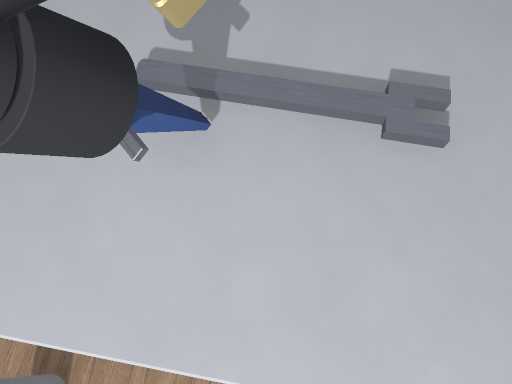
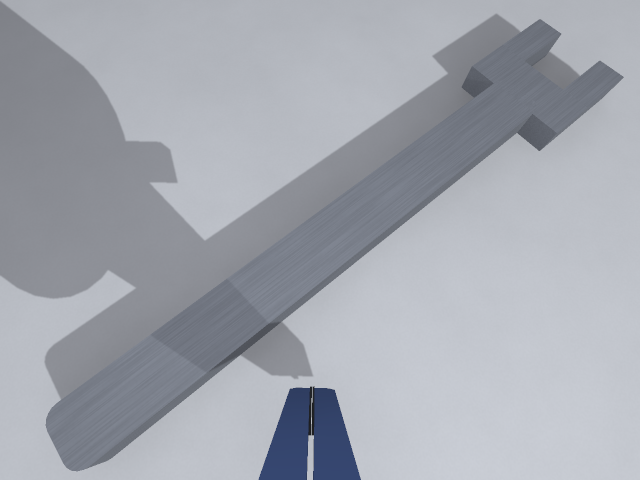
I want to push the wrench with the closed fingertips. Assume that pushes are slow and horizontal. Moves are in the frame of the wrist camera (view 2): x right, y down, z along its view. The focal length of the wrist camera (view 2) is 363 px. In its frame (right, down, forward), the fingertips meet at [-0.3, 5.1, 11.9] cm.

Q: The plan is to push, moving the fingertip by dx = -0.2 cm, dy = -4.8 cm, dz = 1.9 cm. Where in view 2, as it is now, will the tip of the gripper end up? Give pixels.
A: [308, 247]

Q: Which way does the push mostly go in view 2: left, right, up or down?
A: up

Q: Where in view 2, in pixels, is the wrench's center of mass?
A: [397, 191]

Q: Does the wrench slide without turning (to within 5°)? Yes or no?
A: No
